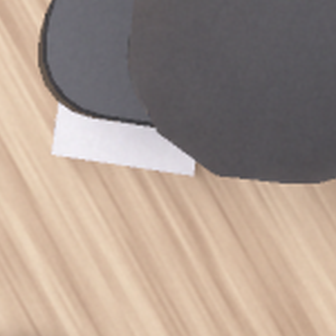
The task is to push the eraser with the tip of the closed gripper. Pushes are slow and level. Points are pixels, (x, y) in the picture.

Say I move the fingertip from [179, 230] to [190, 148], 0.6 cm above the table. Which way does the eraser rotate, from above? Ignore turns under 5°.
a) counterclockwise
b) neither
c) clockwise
a
